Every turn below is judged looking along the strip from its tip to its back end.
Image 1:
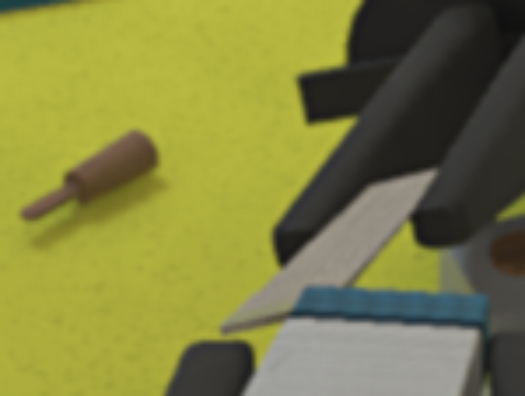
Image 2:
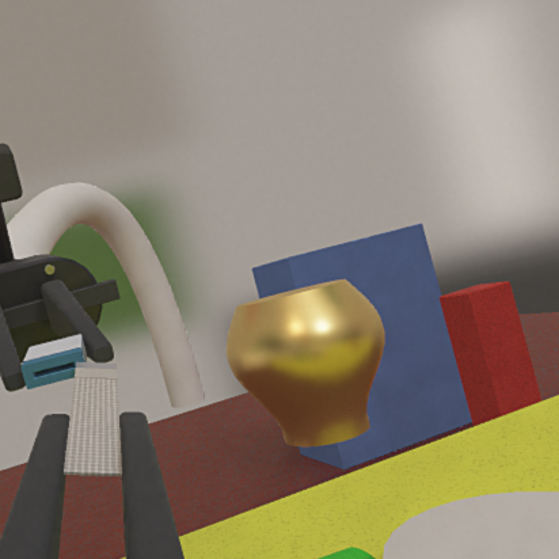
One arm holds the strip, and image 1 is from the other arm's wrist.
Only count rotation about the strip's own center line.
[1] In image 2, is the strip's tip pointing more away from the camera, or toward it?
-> Away
